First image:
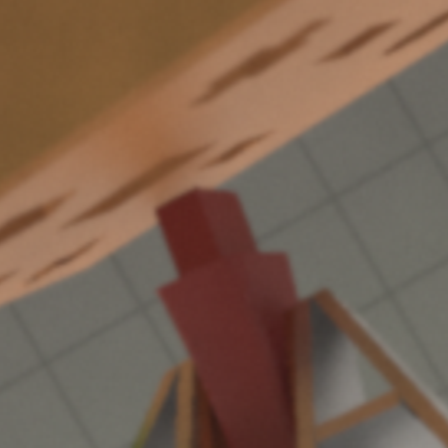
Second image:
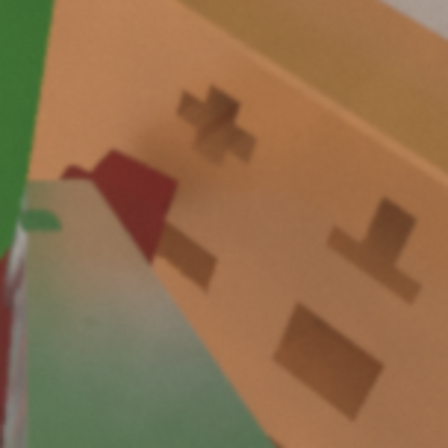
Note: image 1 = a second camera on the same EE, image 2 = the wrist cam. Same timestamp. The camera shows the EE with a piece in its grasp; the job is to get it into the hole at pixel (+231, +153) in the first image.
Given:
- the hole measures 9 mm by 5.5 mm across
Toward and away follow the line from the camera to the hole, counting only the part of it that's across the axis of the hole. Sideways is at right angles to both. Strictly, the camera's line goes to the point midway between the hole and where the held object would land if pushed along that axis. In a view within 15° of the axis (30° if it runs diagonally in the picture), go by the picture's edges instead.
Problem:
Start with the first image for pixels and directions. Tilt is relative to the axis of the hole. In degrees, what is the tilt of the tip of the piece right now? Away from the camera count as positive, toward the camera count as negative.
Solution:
+10°
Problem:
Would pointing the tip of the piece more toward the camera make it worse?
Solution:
No
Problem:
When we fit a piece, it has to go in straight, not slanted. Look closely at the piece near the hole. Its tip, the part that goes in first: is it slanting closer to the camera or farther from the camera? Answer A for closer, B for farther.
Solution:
B
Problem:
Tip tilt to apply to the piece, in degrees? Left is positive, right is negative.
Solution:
+9°
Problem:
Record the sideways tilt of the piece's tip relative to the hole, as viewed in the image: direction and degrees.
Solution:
Right, 9°
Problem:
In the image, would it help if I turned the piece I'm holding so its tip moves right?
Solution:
No
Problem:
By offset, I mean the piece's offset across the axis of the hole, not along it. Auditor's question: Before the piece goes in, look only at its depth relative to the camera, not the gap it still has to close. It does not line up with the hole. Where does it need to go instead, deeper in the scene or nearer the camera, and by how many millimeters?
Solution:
Nearer the camera, 8 mm
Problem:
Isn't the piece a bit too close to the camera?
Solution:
No
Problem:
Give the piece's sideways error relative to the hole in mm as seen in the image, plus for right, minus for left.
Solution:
-5 mm
